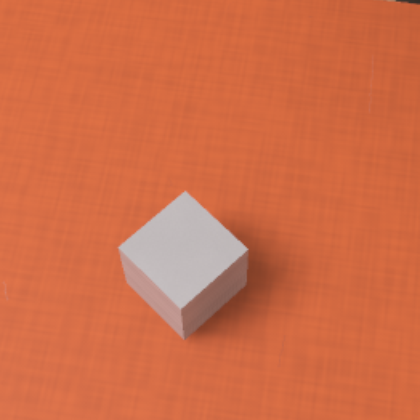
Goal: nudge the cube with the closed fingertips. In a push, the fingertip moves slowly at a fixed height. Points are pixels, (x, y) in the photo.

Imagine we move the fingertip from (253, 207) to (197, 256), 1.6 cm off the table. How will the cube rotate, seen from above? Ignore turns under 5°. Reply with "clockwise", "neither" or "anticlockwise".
neither
